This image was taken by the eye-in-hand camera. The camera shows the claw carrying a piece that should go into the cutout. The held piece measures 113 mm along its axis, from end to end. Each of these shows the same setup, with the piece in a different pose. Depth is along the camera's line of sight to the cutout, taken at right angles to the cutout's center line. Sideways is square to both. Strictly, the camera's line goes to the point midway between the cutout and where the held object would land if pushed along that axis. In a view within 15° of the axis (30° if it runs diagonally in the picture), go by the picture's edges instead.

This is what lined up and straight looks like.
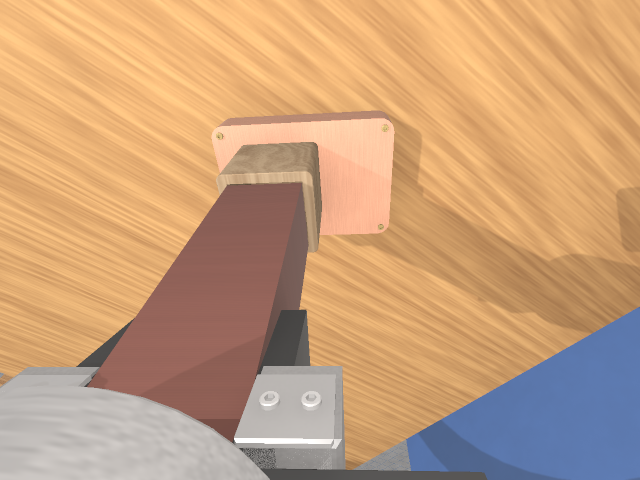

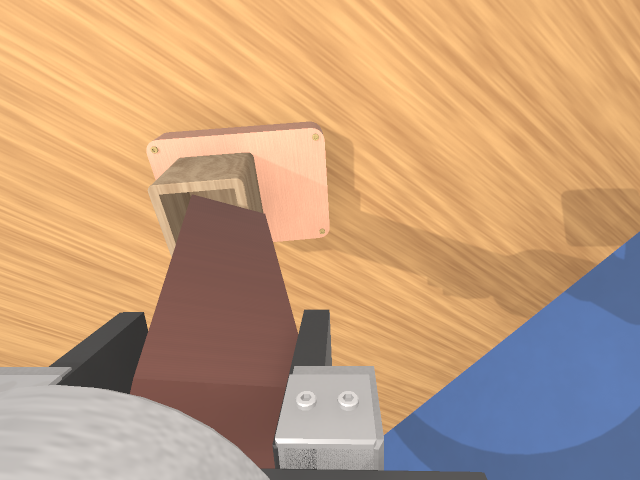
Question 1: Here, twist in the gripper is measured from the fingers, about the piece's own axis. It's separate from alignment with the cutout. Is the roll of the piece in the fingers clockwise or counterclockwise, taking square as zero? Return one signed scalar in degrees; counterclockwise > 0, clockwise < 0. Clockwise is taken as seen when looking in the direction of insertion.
-25
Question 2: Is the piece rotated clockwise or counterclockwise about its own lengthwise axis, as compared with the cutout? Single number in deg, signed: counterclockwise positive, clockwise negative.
-26
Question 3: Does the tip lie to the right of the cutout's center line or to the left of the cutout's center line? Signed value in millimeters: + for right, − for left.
9.3
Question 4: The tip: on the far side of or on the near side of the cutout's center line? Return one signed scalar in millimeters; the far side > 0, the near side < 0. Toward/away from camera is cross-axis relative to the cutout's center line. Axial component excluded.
0.2
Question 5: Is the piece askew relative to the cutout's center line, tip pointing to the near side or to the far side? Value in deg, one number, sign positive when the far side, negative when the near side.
9

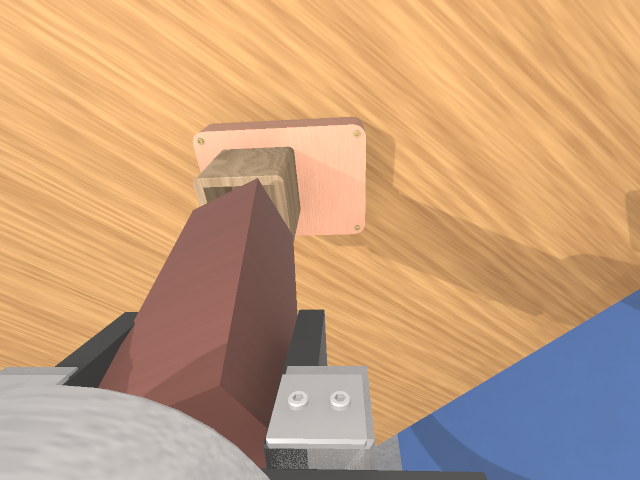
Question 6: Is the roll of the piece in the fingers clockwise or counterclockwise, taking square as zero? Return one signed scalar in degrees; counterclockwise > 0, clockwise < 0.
22
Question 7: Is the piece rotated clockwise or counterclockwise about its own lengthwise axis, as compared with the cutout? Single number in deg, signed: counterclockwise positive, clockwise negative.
21
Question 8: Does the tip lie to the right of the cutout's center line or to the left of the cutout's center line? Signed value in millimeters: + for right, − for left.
1.2
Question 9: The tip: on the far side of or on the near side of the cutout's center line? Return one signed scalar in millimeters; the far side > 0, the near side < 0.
-2.7
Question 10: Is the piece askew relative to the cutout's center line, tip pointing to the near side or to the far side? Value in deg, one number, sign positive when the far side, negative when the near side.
6

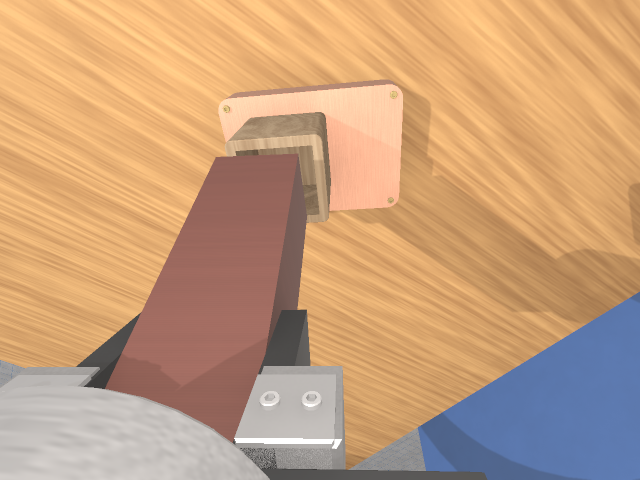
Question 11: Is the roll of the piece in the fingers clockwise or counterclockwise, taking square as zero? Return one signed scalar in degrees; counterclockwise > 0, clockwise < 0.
0
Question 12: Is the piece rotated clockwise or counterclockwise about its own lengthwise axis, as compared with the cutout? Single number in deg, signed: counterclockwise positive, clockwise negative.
-2
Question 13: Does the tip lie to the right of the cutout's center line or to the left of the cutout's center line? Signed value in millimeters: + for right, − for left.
-5.8
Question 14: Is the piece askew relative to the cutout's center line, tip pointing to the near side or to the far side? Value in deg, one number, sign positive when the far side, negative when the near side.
-11

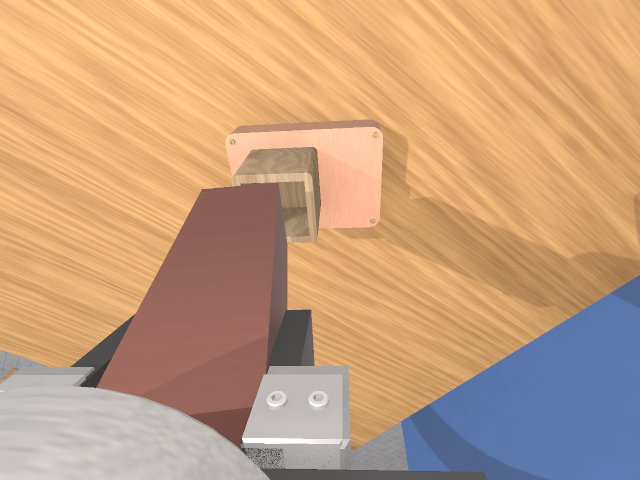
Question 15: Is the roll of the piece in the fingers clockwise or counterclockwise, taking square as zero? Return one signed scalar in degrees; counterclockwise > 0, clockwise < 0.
0
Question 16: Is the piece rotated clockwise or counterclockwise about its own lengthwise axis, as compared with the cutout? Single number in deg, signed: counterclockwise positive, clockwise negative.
0
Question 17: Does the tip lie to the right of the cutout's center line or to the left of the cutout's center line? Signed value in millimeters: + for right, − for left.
-13.1
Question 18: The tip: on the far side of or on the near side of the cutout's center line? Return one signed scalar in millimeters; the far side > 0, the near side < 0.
-6.5
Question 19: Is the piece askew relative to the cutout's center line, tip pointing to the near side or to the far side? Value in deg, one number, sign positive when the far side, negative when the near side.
4

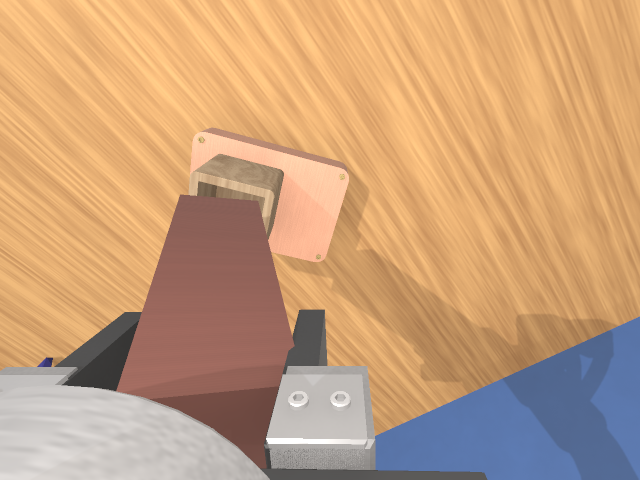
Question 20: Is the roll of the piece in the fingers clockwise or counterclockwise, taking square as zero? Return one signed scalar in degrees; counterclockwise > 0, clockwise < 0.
-14
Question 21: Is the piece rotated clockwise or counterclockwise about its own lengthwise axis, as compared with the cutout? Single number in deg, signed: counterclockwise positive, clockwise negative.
4
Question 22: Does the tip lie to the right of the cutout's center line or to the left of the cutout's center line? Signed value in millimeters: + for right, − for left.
1.8
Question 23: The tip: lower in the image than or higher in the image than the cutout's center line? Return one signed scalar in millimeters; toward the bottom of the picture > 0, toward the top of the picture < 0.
-2.8
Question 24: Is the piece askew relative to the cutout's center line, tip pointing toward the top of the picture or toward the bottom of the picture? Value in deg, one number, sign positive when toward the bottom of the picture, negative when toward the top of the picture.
-2

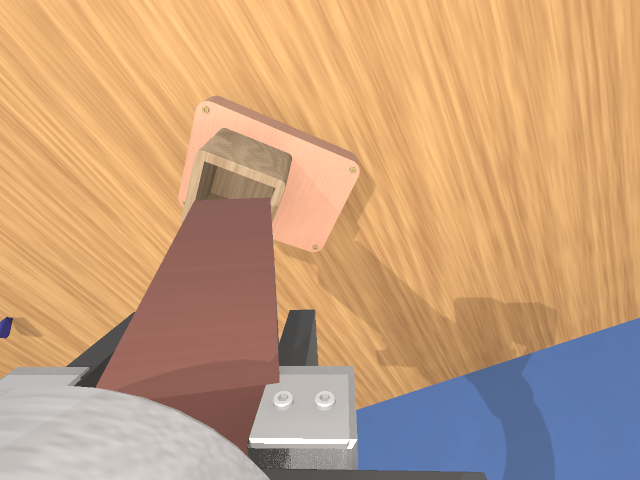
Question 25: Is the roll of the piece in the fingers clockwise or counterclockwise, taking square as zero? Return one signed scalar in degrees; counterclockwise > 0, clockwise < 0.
-4
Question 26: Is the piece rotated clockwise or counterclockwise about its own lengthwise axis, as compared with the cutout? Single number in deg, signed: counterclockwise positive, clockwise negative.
22
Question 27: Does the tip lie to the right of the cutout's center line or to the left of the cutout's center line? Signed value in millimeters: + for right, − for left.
8.3
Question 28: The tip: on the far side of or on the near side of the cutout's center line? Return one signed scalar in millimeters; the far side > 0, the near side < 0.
6.4
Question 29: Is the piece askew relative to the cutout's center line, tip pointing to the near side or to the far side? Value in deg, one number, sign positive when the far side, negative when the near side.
8
